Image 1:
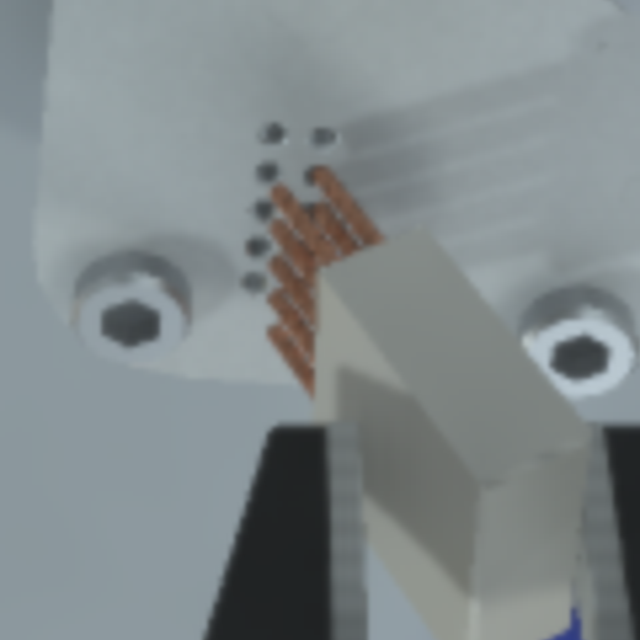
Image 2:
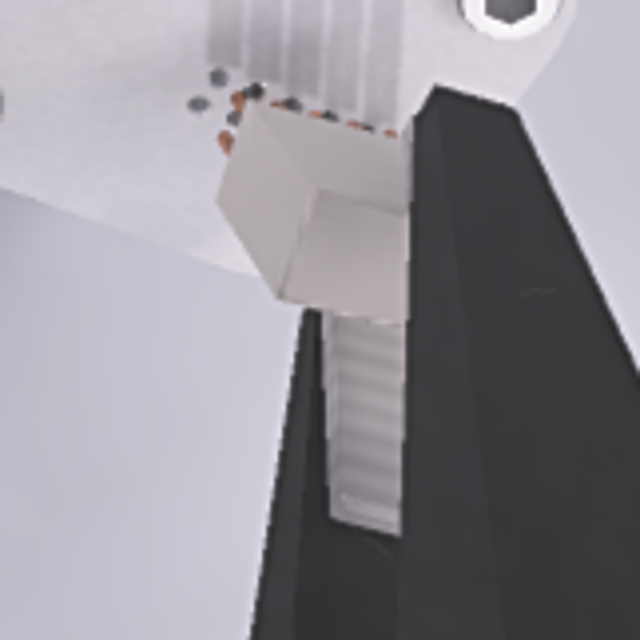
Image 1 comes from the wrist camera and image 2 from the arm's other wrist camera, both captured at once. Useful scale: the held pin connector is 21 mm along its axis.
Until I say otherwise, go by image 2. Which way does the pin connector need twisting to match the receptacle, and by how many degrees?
Clockwise, 5.8°

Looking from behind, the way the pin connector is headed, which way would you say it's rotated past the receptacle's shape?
Counterclockwise.

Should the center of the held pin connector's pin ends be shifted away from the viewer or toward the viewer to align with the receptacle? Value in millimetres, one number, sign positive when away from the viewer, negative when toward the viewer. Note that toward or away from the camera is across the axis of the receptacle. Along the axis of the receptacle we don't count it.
-0.2

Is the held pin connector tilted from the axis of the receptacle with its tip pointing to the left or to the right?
Left

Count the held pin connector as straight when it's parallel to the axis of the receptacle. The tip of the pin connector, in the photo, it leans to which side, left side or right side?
left

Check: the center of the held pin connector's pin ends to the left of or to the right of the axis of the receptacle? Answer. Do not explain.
Right

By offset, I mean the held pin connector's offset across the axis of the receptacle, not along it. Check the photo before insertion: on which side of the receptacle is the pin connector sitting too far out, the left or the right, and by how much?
The right, 1.6 mm

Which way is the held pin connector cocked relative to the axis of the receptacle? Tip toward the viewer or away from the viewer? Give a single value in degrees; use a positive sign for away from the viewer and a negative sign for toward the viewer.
26.4

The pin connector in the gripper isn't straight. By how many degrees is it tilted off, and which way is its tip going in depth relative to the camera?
26.4°, tip away from the camera
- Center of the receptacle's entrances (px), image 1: (288, 212)
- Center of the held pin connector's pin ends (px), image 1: (297, 252)
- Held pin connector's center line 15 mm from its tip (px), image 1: (454, 461)
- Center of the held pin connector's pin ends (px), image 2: (307, 137)
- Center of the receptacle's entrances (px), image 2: (281, 120)
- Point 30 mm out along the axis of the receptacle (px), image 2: (292, 564)
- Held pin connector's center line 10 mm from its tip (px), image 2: (353, 196)
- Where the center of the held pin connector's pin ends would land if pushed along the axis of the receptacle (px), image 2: (307, 121)
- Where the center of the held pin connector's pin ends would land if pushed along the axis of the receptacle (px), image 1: (296, 234)

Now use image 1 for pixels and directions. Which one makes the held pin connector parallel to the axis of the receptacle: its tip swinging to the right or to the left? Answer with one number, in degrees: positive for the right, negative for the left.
29.5

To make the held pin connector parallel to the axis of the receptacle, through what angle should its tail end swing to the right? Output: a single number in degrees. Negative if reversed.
-29.5

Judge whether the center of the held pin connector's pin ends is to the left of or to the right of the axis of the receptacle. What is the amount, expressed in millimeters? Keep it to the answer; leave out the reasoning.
Right, 0.4 mm
